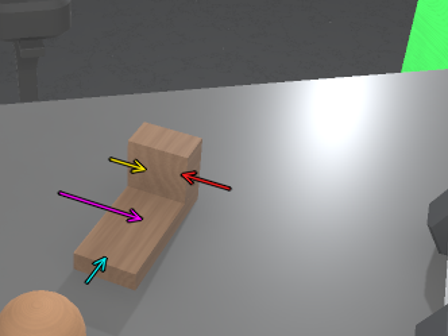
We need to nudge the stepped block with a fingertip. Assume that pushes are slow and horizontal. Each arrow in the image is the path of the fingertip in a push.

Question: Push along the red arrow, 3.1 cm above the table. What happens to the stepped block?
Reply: It slides, and turns counterclockwise by about 15° (seen from above).
